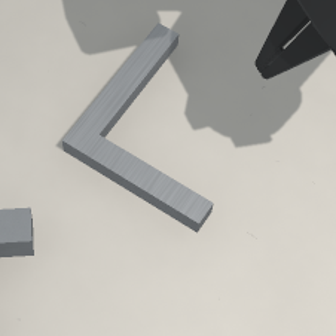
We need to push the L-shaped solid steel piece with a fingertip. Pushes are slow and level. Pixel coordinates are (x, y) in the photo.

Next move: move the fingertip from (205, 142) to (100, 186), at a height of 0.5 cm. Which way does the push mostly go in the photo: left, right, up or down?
left

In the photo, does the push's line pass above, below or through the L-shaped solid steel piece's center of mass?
Below it

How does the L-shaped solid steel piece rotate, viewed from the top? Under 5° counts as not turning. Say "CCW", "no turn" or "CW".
CW
